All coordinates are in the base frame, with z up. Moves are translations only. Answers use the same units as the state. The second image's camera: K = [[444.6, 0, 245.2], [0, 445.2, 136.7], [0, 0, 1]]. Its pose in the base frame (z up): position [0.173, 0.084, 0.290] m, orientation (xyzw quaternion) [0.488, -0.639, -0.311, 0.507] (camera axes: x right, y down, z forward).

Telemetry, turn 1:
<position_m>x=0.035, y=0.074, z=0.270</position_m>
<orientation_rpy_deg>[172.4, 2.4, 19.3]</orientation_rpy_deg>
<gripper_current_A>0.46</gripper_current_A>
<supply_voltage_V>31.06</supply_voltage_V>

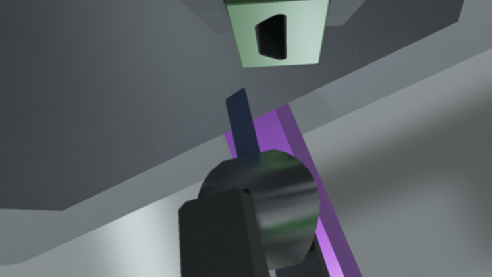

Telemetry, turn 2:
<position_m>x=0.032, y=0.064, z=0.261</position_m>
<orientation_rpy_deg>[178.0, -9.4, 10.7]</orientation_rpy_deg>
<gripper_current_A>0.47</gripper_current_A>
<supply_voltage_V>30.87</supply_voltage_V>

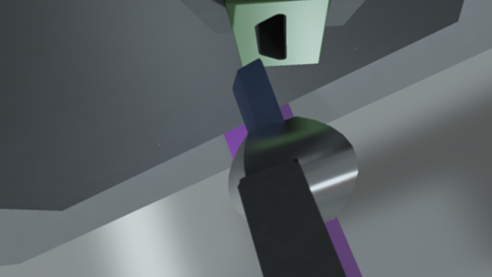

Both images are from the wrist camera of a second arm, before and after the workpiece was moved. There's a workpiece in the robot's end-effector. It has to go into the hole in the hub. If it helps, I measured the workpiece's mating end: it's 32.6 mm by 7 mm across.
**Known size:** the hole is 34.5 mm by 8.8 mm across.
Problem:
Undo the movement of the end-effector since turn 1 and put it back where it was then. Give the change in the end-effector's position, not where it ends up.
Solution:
x=0.003, y=0.010, z=0.009

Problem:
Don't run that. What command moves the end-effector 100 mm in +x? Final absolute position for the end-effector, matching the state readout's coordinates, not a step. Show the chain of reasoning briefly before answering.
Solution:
Now at x=0.032, y=0.064, z=0.261
Move by x=0.100, y=0.000, z=0.000
x: 0.032 + 0.100 = 0.132
y: 0.064 + 0.000 = 0.064
z: 0.261 + 0.000 = 0.261
Answer: x=0.132, y=0.064, z=0.261

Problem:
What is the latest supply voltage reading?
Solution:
30.87 V
